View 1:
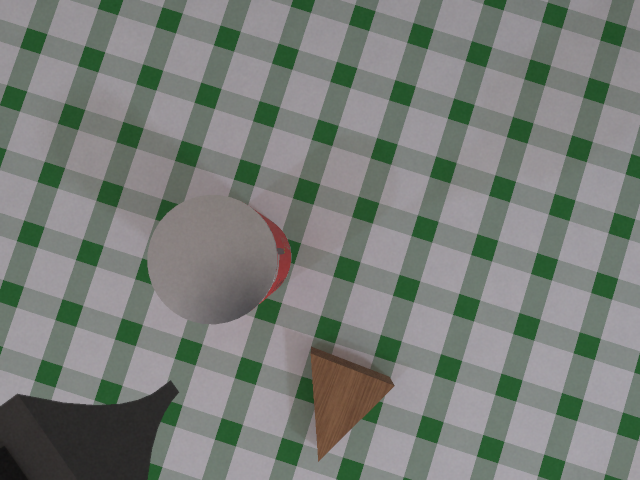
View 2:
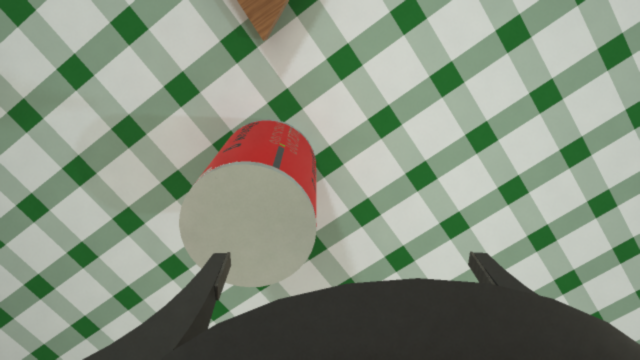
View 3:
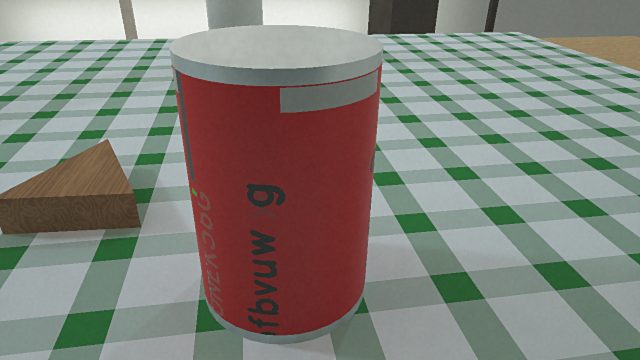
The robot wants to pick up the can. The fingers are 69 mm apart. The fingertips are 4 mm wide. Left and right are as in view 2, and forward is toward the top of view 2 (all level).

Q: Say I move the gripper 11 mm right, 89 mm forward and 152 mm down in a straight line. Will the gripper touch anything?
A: No
